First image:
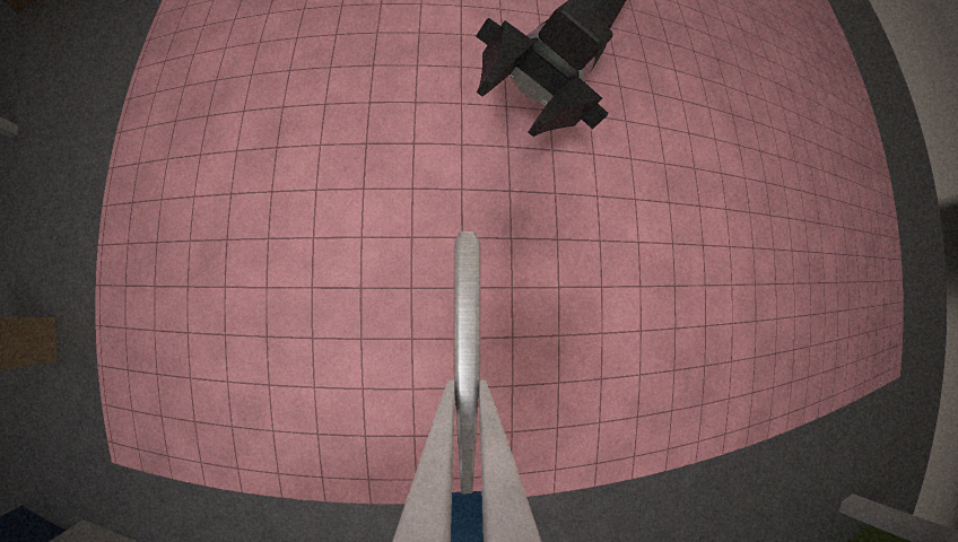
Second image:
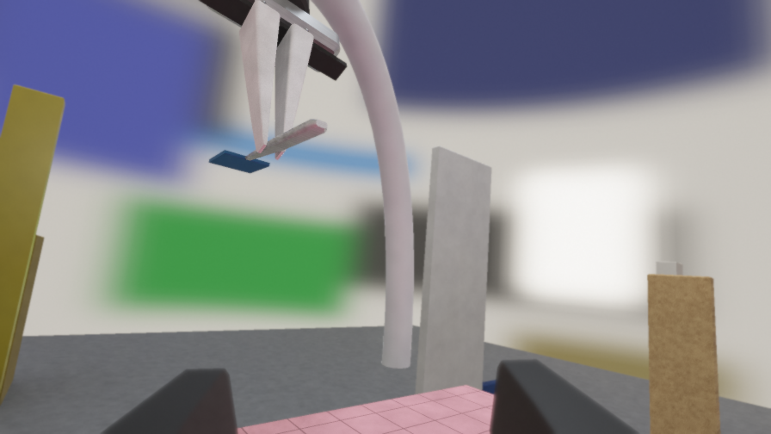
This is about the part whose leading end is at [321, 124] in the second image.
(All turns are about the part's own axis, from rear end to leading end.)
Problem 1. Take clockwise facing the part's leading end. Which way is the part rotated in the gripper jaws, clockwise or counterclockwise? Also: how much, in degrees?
Counterclockwise, 5 deg

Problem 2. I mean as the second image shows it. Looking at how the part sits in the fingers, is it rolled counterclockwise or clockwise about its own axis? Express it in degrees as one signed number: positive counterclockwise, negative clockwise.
5
